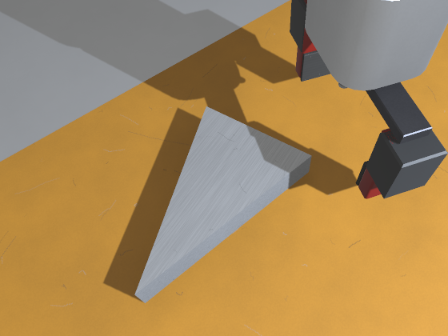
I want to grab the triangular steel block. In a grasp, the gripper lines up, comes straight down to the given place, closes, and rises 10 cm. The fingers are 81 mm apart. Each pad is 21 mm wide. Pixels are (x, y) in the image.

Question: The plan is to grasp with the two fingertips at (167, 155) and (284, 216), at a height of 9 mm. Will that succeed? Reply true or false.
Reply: true
